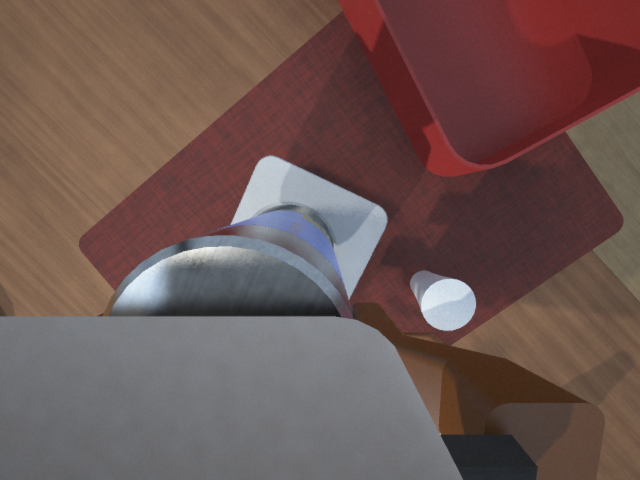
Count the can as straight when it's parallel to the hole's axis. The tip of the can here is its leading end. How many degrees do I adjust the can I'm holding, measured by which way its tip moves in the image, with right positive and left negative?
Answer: 2°
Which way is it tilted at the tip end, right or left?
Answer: left
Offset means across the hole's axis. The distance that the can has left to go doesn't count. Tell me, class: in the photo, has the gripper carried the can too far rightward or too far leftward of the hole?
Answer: It has carried it too far rightward.
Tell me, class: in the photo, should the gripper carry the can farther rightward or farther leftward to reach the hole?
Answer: It should carry it farther leftward.
